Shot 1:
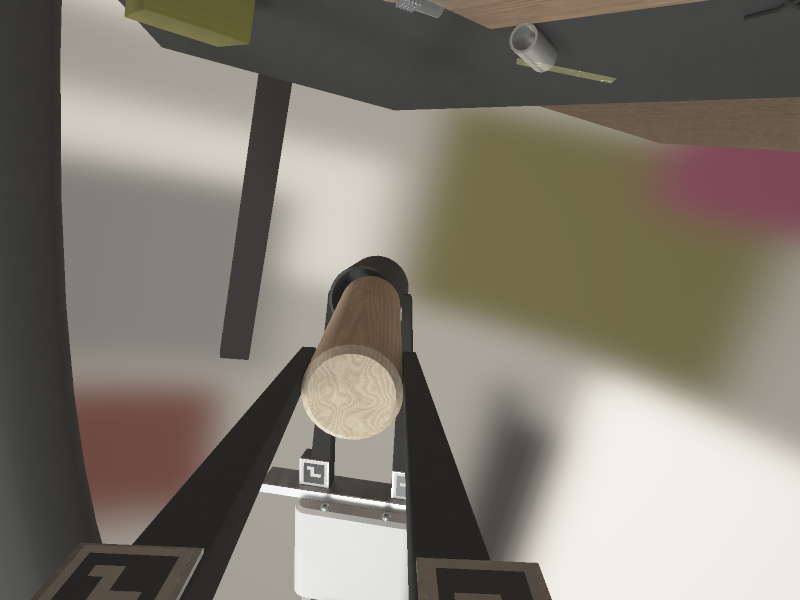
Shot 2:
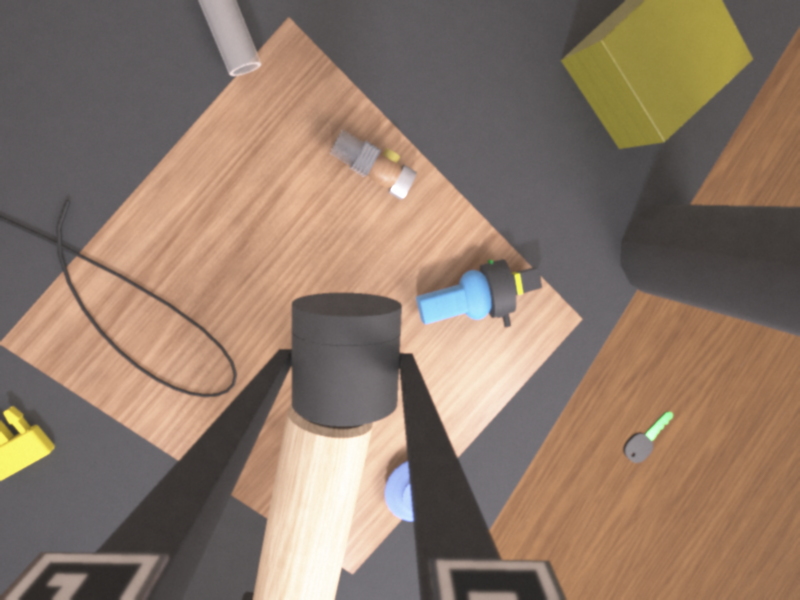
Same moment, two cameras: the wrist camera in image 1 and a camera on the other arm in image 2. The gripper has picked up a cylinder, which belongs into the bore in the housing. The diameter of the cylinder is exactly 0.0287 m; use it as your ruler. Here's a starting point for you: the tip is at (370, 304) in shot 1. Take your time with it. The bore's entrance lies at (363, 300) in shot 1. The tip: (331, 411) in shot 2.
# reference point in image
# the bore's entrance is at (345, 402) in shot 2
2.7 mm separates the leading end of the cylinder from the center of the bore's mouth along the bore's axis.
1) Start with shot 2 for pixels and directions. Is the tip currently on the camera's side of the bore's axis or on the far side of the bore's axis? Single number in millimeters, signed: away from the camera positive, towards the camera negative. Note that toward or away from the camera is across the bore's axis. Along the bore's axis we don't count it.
-0.6
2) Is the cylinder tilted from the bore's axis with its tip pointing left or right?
right
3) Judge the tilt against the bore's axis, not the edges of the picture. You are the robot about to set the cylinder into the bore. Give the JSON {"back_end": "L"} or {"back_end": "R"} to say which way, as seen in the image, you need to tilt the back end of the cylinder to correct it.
{"back_end": "R"}
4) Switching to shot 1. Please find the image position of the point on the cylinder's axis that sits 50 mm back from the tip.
(364, 335)
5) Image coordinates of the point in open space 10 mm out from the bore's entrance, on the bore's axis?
(358, 305)
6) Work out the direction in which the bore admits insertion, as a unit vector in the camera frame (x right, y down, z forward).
[0.17, -0.22, 0.96]
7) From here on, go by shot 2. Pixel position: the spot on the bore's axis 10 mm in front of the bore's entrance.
(344, 430)
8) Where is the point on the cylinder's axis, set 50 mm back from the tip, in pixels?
(305, 540)
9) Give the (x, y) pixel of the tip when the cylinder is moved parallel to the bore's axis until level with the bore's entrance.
(331, 403)
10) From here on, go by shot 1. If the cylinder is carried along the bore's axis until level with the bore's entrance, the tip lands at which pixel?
(371, 303)
